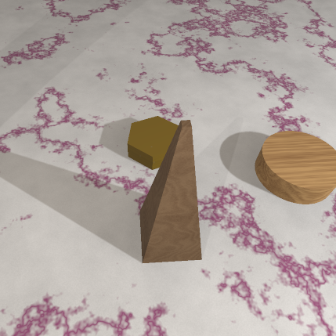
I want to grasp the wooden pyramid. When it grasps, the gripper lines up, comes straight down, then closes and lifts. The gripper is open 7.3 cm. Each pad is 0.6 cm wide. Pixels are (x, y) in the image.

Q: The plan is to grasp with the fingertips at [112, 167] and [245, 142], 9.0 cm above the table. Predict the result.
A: It's held firmly, and lifts cleanly.
